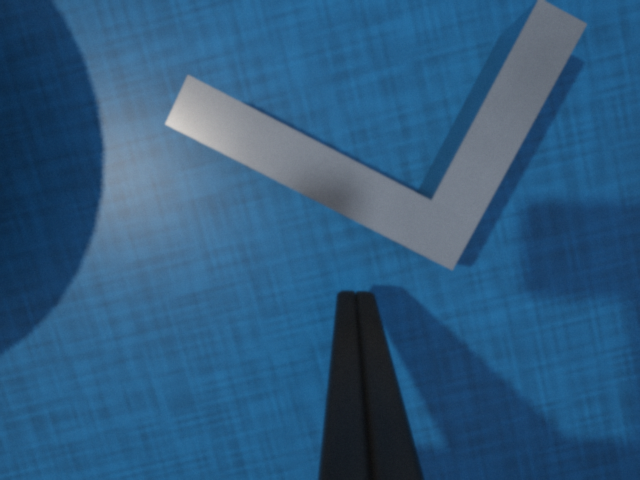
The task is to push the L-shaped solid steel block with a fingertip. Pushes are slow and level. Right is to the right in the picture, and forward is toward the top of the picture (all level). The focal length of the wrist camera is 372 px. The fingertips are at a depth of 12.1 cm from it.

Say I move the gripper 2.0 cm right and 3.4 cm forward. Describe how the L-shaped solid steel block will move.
It slides, and turns counterclockwise by about 15° (seen from above).
